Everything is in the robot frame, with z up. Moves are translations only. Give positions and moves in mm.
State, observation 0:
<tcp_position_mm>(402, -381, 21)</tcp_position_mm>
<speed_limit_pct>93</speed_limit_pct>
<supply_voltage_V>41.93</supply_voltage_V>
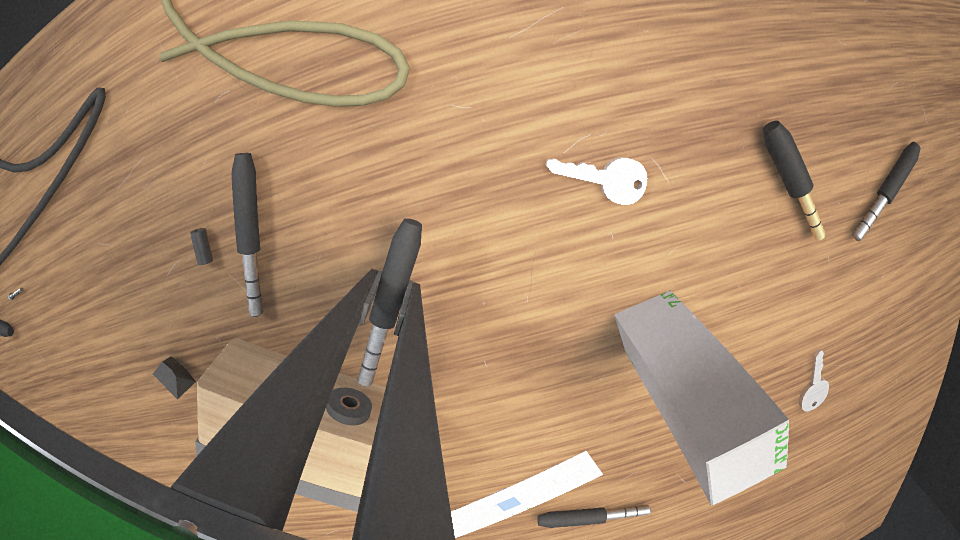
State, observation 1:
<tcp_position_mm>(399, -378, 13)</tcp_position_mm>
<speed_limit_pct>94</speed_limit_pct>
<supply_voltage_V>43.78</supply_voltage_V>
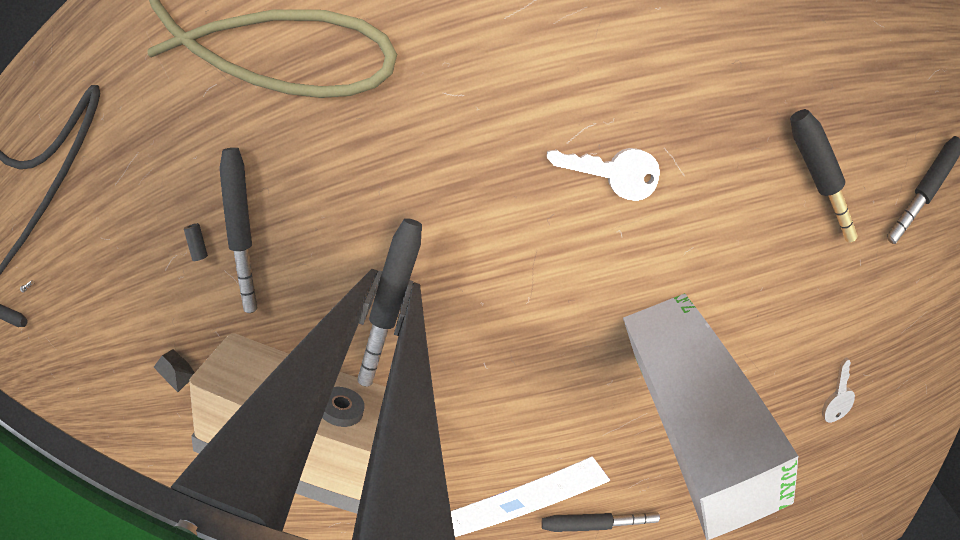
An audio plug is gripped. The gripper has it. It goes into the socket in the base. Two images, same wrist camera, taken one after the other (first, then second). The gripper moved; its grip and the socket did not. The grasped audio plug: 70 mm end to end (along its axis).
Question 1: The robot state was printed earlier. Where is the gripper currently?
(399, -378, 13)
